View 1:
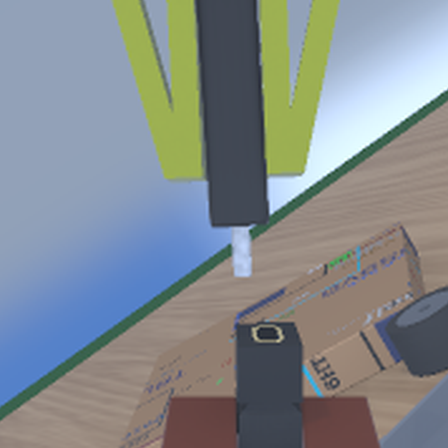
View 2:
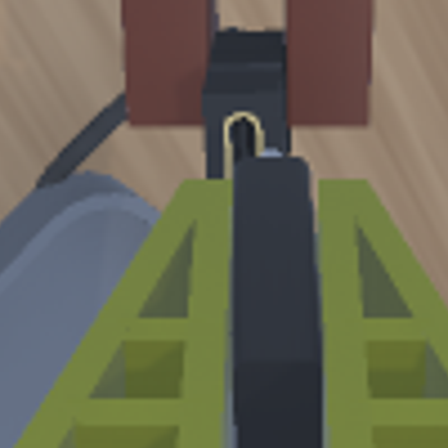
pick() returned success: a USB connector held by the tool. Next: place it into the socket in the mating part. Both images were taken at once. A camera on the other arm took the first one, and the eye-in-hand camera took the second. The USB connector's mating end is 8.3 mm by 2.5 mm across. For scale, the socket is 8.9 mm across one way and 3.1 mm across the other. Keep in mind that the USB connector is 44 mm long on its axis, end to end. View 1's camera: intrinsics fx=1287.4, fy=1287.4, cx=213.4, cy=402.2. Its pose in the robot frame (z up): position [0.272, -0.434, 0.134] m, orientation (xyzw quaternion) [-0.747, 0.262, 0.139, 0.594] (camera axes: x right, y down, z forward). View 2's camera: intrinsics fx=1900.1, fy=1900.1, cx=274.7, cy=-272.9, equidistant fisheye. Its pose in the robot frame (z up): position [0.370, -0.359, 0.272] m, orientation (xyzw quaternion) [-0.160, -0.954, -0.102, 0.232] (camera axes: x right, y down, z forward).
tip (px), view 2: (270, 181)
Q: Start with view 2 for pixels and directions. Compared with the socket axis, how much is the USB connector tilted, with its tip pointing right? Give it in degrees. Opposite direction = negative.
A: -4
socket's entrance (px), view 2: (243, 153)
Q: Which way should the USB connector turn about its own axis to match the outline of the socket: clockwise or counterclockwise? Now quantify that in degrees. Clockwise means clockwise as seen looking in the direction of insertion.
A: counterclockwise, 2°
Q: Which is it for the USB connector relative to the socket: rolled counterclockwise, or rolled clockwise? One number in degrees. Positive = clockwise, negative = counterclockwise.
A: +2
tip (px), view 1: (243, 275)
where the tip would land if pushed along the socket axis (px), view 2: (273, 151)
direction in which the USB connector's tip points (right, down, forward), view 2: [-0.02, -0.28, 0.96]
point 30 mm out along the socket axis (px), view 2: (227, 267)
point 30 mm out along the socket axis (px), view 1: (267, 117)
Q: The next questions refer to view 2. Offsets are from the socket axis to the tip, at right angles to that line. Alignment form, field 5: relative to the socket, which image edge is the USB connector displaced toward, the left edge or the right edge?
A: Right edge
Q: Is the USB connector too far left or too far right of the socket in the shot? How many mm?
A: Right, 3.4 mm
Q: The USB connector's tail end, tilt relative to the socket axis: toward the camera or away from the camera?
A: away
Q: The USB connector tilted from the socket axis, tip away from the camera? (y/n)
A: no
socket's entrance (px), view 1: (267, 334)
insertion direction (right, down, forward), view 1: [0.01, 0.96, 0.28]
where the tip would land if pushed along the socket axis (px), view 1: (243, 334)
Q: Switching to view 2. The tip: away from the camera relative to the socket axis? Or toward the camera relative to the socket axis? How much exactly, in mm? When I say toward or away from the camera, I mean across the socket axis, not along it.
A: toward, 0.6 mm
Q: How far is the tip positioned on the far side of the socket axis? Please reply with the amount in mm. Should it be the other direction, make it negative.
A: -0.6
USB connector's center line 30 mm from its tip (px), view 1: (229, 54)
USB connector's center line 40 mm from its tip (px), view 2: (277, 396)
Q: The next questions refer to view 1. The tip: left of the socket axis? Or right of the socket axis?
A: left
